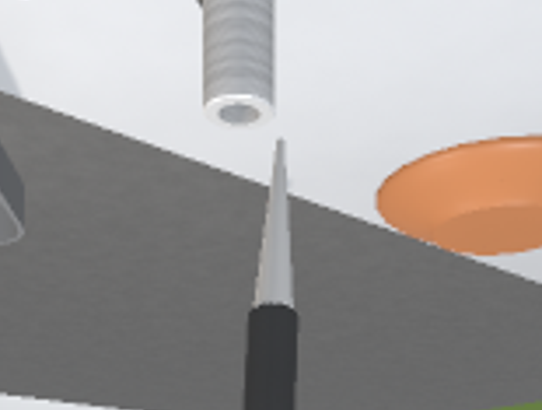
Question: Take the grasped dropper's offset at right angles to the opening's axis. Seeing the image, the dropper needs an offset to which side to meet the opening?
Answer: The left
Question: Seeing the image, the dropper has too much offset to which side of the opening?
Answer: The right
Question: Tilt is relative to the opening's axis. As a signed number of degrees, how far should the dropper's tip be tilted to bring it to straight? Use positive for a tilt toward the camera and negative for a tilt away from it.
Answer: +9°
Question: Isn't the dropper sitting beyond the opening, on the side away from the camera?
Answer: Yes
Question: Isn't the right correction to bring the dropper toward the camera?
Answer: Yes
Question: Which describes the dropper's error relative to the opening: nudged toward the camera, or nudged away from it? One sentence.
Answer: It's nudged away from the camera.
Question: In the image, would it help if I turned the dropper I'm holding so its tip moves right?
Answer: No
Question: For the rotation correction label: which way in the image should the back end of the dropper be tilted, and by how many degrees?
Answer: Right, 3°
